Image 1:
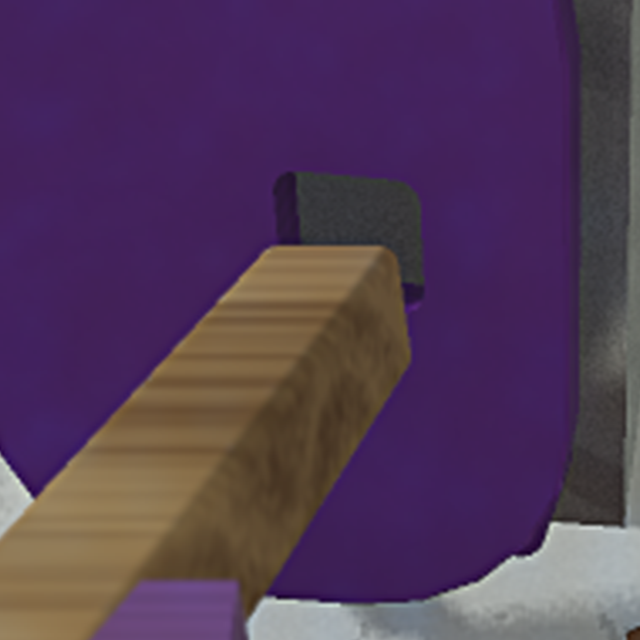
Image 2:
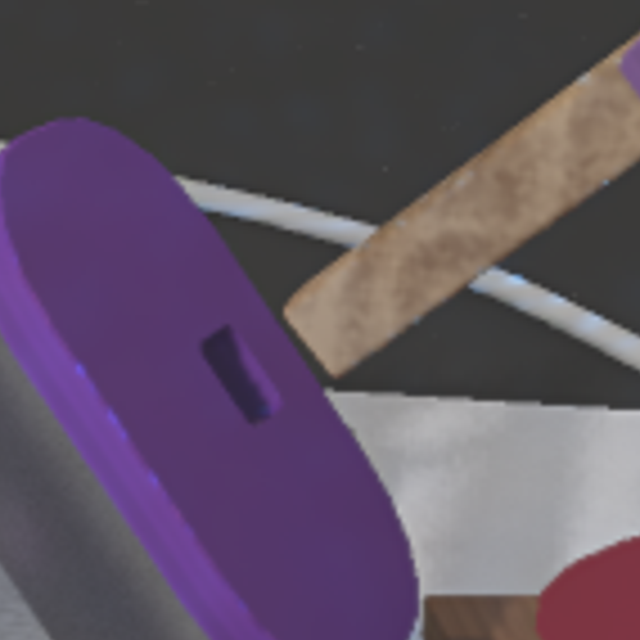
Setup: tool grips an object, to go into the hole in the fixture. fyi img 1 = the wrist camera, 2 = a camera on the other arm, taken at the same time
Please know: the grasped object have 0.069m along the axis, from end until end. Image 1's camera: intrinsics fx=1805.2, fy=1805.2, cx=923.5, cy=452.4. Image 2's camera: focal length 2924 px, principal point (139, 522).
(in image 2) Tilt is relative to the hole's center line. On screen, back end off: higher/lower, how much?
Higher, 3°
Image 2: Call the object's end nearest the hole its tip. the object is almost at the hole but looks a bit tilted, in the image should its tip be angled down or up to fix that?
its tip should be angled up.
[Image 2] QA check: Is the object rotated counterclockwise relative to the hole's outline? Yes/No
Yes
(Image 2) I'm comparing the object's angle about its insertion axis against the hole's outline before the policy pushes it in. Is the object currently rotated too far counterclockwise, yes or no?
Yes.
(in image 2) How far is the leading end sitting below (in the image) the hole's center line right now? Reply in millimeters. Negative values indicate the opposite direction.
0.8
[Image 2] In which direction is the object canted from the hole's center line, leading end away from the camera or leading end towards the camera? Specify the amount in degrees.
0°
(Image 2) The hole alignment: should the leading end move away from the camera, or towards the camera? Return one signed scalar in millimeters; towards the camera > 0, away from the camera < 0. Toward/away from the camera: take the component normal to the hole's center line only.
1.8
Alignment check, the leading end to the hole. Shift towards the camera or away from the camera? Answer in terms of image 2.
towards
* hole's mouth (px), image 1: (349, 243)
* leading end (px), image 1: (338, 307)
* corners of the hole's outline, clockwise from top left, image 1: (271, 168), (419, 182), (425, 314), (283, 301)
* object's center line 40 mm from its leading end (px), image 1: (120, 594)
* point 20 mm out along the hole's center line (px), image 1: (267, 359)
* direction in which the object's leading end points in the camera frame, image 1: [0.00, -0.45, 0.89]
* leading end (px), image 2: (318, 333)
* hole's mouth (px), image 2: (241, 375)
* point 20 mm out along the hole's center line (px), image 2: (385, 280)
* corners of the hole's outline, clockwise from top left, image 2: (195, 345), (230, 321), (286, 404), (253, 430)
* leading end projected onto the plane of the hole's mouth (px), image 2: (251, 377)
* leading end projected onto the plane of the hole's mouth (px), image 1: (374, 255)
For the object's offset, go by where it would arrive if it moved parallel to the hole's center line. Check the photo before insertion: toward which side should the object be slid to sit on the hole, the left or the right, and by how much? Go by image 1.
The left, 1.7 mm
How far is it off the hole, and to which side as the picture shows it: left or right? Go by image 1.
1.7 mm to the right
